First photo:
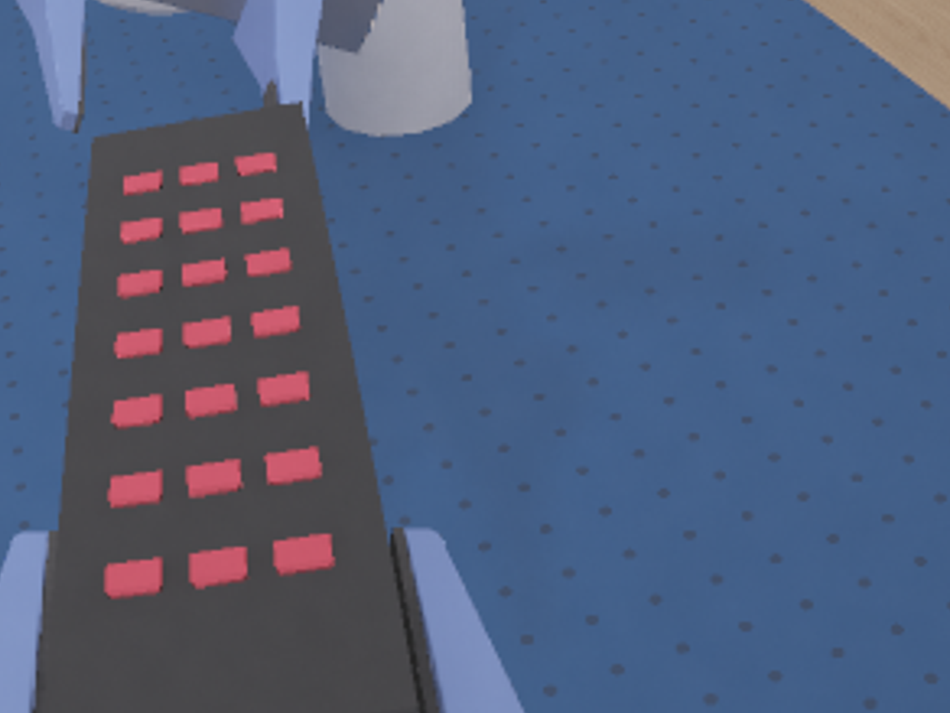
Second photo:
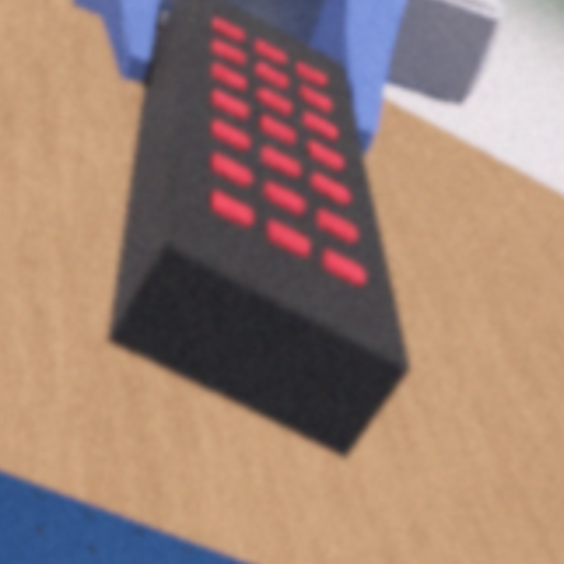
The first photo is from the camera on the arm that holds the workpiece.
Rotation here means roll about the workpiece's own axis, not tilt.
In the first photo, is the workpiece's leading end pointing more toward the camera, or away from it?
Away
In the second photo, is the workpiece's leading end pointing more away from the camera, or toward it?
Toward
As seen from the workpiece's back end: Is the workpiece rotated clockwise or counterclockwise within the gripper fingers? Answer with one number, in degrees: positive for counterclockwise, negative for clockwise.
11
